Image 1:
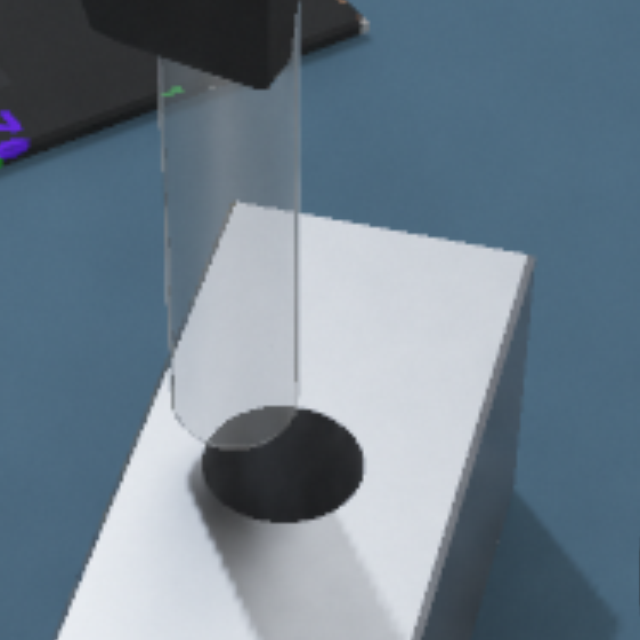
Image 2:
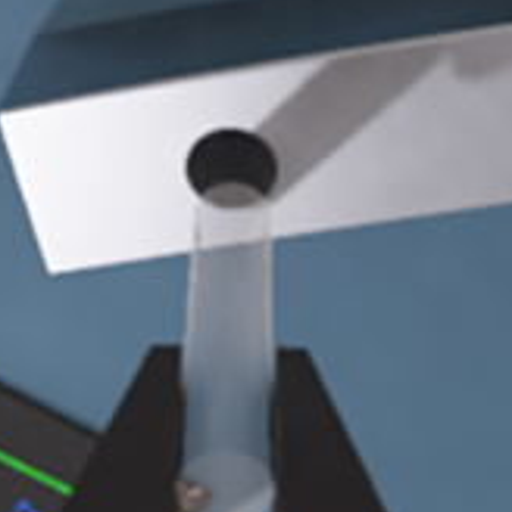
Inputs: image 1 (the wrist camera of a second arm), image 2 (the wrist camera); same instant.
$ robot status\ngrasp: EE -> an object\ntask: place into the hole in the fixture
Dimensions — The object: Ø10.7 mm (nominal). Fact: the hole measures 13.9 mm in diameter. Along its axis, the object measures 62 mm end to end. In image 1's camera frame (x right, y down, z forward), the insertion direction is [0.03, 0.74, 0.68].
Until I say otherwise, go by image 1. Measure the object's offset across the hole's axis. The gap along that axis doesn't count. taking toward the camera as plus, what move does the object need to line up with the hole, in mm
+1.5 mm
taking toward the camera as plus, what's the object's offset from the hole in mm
-1.5 mm
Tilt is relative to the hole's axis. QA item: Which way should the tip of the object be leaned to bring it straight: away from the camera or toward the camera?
The tip should be leaned 3° toward the camera.
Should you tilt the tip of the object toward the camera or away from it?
toward
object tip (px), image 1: [234, 406]
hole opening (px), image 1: [282, 463]
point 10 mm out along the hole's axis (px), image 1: [285, 378]
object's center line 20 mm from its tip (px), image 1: [231, 235]
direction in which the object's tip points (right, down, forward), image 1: [0.05, 0.71, 0.71]
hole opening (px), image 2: [230, 169]
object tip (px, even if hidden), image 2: [232, 212]
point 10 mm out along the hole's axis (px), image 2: [226, 201]
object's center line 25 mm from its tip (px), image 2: [230, 305]
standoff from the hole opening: 5.1 mm
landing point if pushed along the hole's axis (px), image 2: [234, 195]
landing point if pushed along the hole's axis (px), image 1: [234, 449]
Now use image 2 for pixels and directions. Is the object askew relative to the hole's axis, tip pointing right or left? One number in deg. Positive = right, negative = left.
-3
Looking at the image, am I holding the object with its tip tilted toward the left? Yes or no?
Yes
